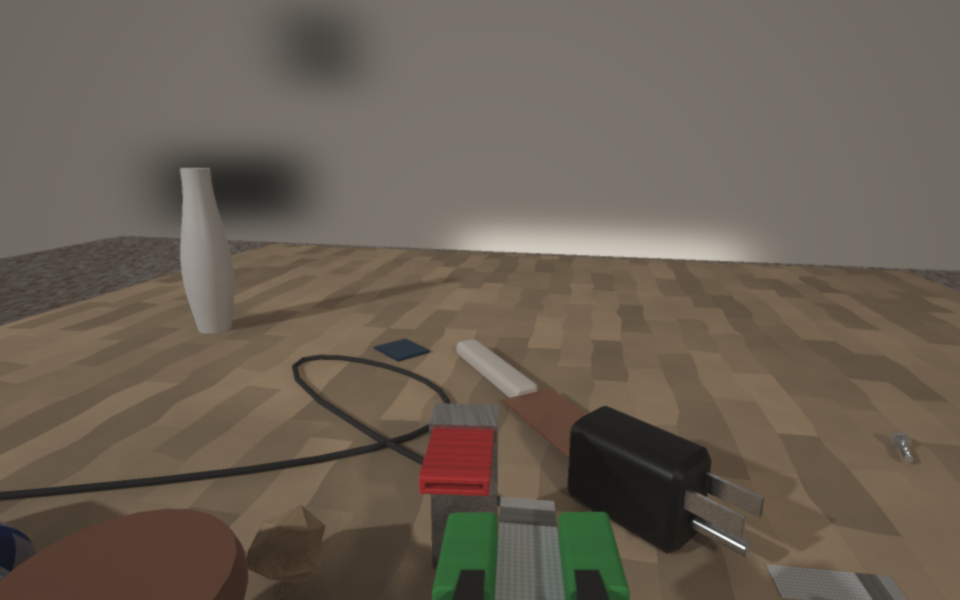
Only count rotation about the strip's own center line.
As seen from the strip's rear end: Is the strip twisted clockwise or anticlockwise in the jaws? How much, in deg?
6 deg clockwise

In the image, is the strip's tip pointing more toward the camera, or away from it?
away
